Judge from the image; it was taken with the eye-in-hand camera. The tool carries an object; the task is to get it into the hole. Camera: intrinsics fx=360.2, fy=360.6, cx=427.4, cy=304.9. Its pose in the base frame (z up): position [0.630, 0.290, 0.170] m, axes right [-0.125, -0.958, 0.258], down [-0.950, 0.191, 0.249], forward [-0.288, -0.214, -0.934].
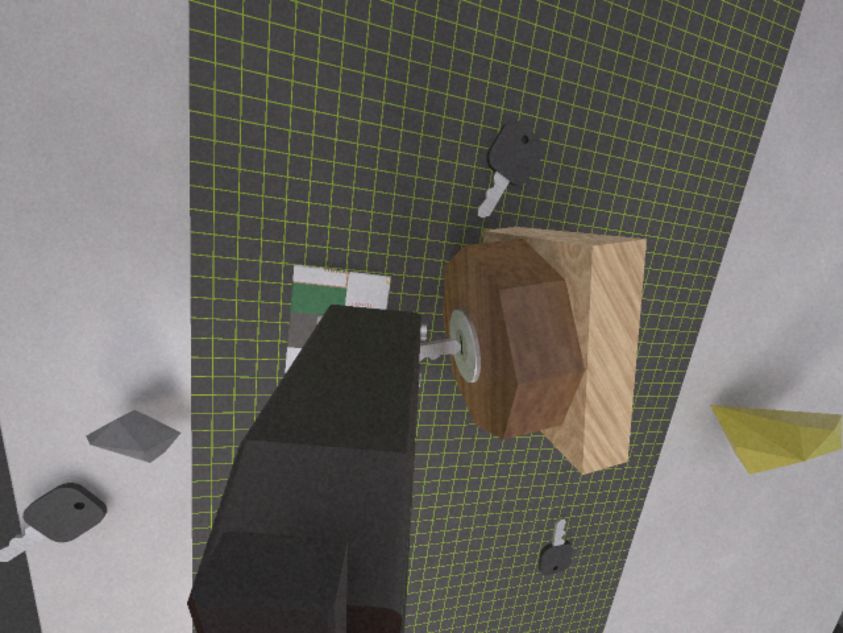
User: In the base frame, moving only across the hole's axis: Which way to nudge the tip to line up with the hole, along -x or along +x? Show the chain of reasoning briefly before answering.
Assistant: Move toward the bottom of the picture ≈ -0.3 mm, along [-0.91, 0.04, 0.41]
Move to the far side ≈ 4.4 mm, along [-0.41, 0.02, -0.91]
x: -0.3 × -0.91 + 4.4 × -0.41 = -1.5 mm
So: -x

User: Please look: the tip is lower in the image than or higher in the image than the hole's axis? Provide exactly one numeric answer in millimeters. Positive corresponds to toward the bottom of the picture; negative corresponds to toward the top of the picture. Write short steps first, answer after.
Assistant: Tip at (459, 346), hole at (461, 345)
Gap along the axis ≈ 2.2 mm
Pushed straight in, it lands at (464, 345)
Its miss has a component of 0.7 px toward the bottom of the picture
Scale that way ≈ 2.39 px/mm
Offset = 0.7 / 2.39 = 0.3 mm
So: 0.3

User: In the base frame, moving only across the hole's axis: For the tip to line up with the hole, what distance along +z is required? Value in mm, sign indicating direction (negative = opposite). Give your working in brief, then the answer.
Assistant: Move toward the bottom of the picture ≈ -0.3 mm, along [-0.91, 0.04, 0.41]
Move to the far side ≈ 4.4 mm, along [-0.41, 0.02, -0.91]
z: -0.3 × 0.41 + 4.4 × -0.91 = -4.1 mm
So: -4.1

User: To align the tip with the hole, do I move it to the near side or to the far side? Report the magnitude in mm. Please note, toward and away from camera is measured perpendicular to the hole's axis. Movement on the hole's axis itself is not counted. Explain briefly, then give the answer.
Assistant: Tip at (459, 346), hole at (461, 345)
Gap along the axis ≈ 2.2 mm
Pushed straight in, it lands at (464, 345)
Its miss has a component of 3.1 px to the near side
Scale that way ≈ 0.71 px/mm
Offset = 3.1 / 0.71 = 4.4 mm
So: far side, 4.4 mm

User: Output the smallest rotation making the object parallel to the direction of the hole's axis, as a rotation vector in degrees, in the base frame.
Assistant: [-11, 0, 6]

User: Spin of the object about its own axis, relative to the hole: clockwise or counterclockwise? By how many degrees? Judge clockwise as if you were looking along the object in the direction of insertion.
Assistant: Unclear from this view: somewhere between 19 degrees clockwise and 12 degrees counterclockwise. I'd look again from closer, or from another side.

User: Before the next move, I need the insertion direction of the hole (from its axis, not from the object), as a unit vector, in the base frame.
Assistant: [-0.04, -1.00, 0.00]

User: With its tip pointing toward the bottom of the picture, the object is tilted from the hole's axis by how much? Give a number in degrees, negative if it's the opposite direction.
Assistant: 0
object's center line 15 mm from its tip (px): (427, 352)
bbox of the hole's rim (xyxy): [459, 335, 463, 355]
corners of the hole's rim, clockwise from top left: (459, 335), (461, 336), (463, 355), (461, 353)
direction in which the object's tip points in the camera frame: [0.90, -0.10, 0.43]
